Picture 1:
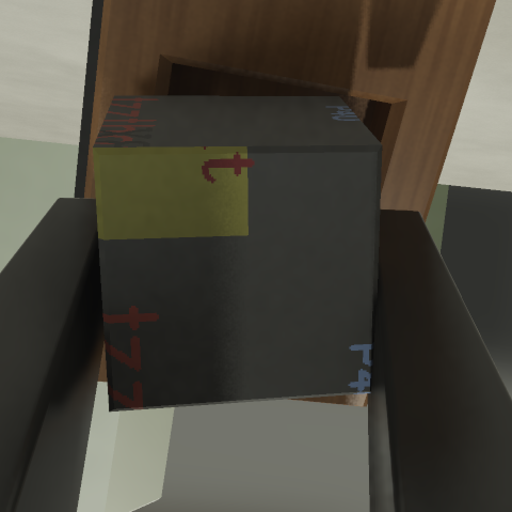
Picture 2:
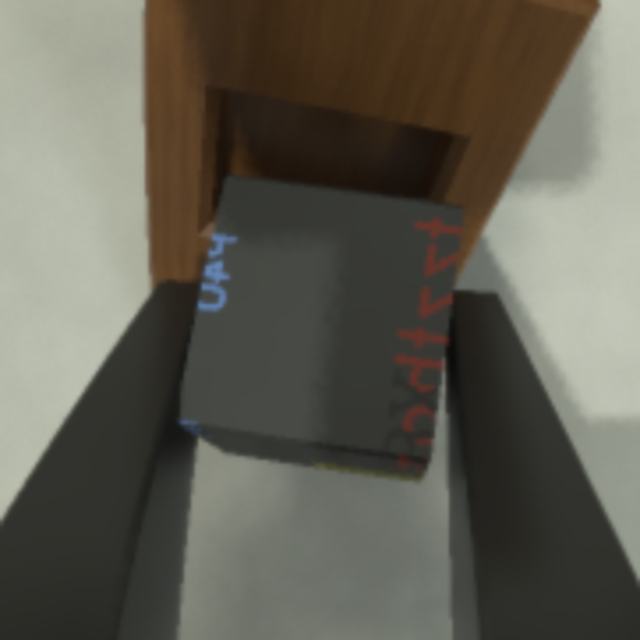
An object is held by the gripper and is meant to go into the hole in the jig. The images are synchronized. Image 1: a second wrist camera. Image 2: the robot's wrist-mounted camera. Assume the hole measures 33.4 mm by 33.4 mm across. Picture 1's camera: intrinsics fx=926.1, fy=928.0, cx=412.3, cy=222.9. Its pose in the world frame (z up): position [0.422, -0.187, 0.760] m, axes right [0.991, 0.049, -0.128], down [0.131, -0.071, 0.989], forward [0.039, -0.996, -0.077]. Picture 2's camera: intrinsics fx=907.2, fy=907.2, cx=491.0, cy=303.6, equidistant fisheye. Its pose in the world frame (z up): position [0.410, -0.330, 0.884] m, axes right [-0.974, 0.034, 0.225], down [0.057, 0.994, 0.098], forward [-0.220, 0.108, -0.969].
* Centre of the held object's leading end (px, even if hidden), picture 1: (231, 200)
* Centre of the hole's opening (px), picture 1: (265, 184)
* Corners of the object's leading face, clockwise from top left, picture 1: (119, 99), (334, 99), (330, 291), (130, 300)
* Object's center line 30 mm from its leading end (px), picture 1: (242, 269)
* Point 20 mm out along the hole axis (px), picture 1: (267, 256)
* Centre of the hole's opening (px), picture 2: (320, 190)
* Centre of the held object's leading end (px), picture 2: (349, 229)
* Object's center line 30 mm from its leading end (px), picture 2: (316, 430)
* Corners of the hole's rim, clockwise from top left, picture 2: (218, 96), (455, 142), (404, 266), (208, 232)
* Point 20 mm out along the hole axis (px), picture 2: (302, 303)
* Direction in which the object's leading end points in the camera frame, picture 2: [0.12, -0.95, 0.28]
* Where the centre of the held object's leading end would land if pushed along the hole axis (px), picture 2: (354, 195)
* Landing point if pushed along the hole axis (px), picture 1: (232, 180)
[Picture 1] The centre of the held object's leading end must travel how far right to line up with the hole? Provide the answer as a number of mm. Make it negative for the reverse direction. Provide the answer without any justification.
5
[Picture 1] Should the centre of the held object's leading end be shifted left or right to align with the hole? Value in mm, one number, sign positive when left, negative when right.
-5
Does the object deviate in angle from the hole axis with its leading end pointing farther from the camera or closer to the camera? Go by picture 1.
Farther
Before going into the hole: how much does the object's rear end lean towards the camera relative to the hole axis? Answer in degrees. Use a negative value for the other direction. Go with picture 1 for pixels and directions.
15
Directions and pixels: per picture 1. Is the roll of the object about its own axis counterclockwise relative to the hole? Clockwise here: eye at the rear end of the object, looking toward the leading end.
Yes
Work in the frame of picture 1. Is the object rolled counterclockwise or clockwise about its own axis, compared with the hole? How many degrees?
Counterclockwise, 10°
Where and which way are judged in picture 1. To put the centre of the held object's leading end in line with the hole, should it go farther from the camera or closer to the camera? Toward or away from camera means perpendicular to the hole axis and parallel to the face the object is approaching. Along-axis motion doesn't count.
Farther
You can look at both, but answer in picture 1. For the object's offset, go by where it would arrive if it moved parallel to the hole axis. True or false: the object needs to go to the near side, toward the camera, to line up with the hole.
False
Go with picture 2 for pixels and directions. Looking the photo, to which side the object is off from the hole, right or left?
Right
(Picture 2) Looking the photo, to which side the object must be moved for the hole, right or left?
Left
